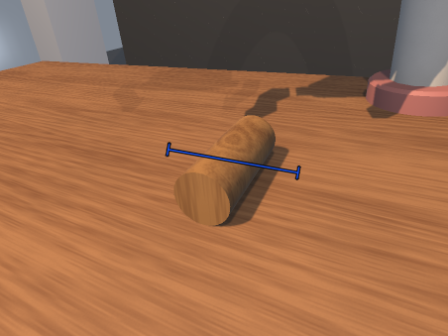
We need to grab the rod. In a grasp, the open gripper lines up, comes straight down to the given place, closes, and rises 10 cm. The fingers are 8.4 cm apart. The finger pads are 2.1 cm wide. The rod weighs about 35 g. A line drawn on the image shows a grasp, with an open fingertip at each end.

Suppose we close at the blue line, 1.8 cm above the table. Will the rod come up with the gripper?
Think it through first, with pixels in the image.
Open fingertips: [168, 149] and [298, 172]
Way in: clear.
The fingers overlap it by 1.3 cm from their tips.
Width at the pads: 3.0 cm
Once gripped, the pads press on it about 15° from head-on.
Weight: about 35 g
Center of mass: [231, 163], 0.1 cm horizontally from the middle of where it's gripped
The pads can hold that.
Answer: Yes.
